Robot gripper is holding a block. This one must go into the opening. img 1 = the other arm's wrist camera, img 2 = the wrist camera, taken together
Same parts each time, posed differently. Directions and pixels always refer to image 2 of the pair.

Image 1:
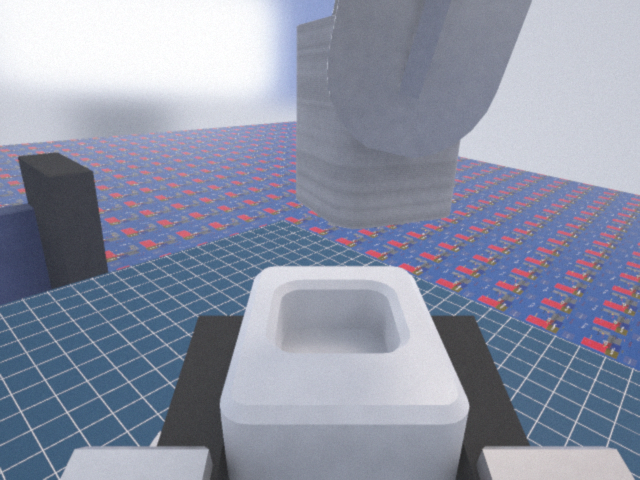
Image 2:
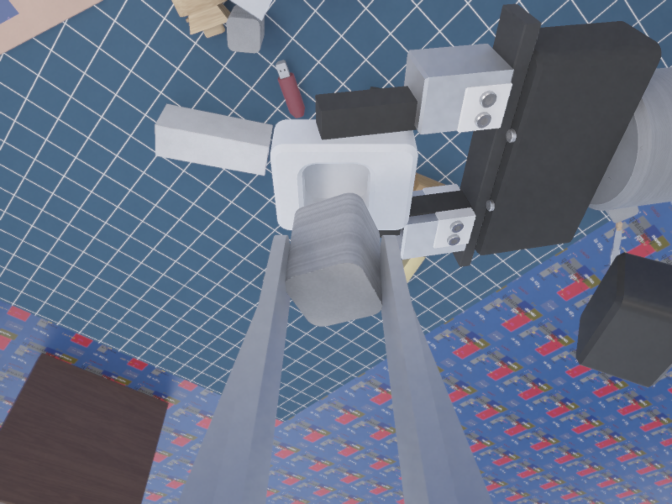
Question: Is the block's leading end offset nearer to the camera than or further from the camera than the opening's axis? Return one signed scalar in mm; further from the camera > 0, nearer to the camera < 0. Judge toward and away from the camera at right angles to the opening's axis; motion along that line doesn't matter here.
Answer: -6

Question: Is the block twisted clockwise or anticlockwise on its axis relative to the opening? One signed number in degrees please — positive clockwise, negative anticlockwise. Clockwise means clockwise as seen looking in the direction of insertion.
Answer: -23.6

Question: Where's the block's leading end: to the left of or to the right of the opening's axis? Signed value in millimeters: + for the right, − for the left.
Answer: 0

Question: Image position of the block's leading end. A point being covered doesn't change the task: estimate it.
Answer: [337, 226]

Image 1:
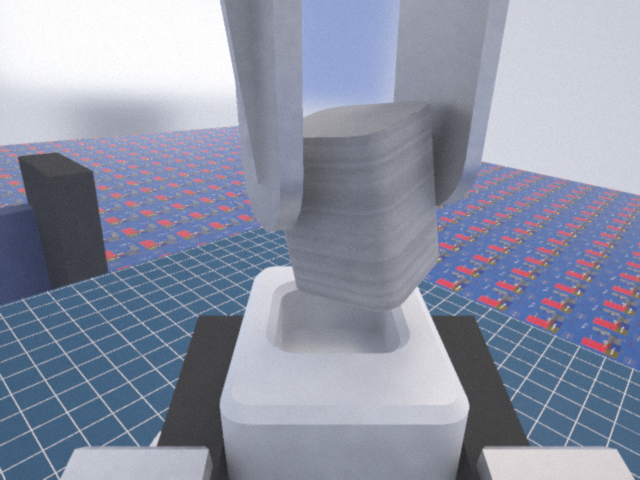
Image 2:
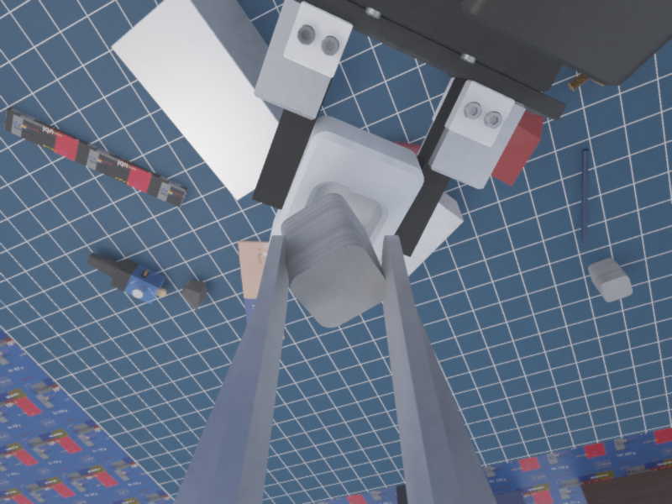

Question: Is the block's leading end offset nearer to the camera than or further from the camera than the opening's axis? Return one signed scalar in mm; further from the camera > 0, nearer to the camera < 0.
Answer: -3

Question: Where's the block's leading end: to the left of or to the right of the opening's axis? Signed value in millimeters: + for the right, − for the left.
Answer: -6

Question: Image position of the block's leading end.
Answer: [324, 232]

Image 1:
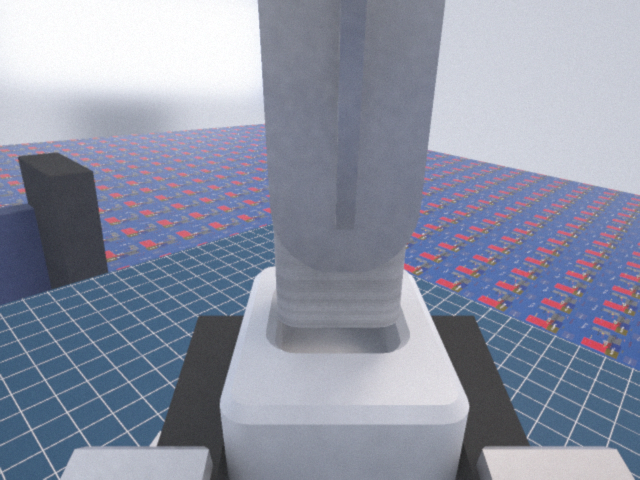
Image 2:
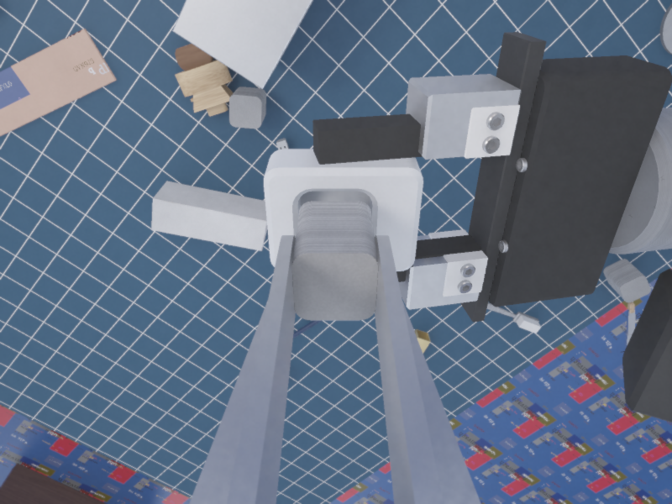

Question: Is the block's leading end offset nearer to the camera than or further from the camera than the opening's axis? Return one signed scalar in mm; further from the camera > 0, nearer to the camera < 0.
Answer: 0

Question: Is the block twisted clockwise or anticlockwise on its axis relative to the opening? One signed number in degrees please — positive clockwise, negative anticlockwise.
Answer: 0.0

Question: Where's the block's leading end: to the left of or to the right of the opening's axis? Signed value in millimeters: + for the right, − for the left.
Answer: 0

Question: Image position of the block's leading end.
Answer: [335, 232]

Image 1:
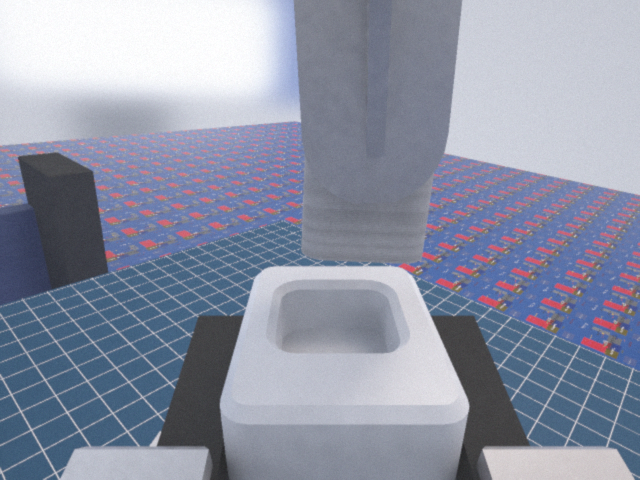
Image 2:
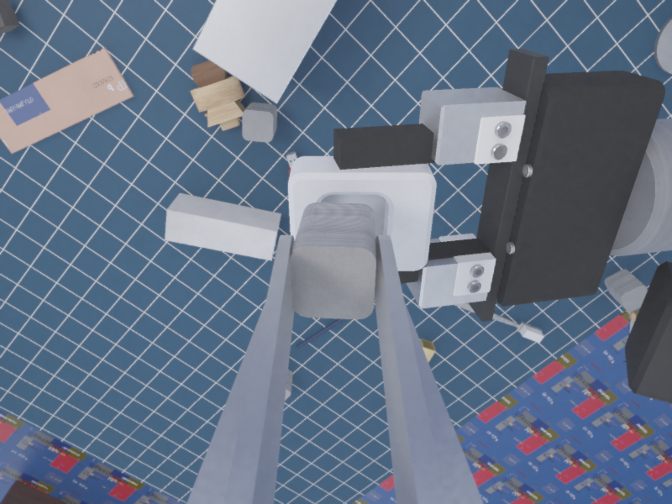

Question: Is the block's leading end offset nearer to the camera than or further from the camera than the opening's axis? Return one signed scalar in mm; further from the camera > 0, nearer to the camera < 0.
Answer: -5

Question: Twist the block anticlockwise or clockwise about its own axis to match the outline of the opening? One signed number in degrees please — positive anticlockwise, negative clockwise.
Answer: 0.0

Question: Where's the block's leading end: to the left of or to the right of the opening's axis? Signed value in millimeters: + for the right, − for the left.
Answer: -5

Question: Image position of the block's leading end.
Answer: [338, 235]

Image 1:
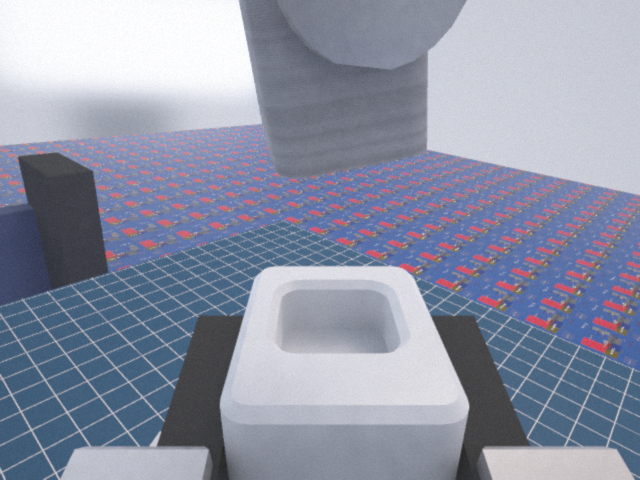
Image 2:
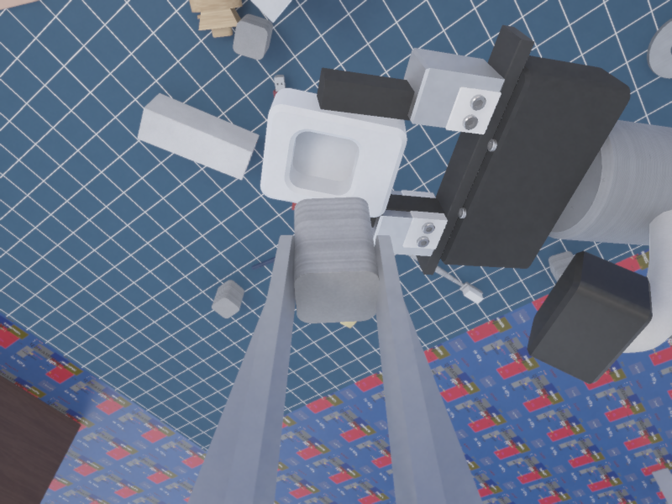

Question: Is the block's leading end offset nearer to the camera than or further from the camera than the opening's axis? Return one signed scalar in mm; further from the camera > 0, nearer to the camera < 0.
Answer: +1

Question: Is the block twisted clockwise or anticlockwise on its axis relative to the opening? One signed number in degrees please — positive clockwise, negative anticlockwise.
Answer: -11.2

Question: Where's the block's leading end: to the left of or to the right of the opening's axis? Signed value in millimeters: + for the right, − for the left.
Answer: +6

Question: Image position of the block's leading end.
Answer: [331, 224]

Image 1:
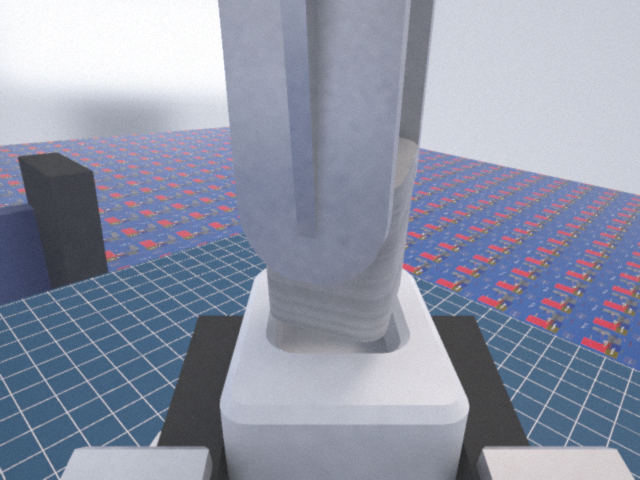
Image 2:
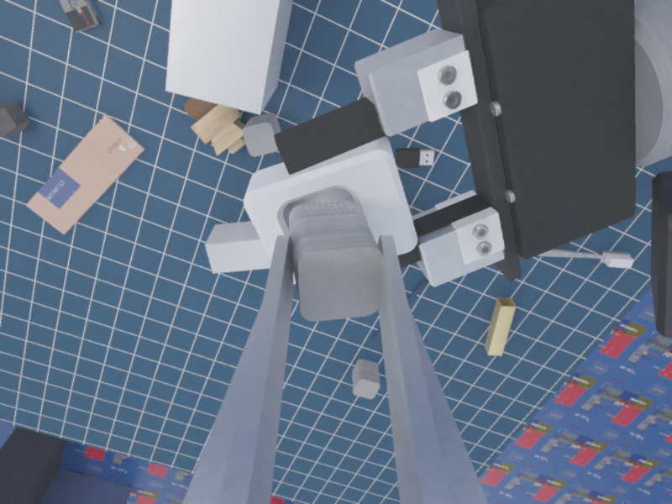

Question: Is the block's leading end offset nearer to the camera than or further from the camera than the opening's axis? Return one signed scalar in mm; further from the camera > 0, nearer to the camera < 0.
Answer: 0

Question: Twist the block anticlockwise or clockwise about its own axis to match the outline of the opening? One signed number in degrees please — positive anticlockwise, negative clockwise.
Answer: +19.2

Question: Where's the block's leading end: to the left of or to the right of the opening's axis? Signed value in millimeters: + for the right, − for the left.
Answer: 0

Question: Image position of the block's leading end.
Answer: [325, 234]
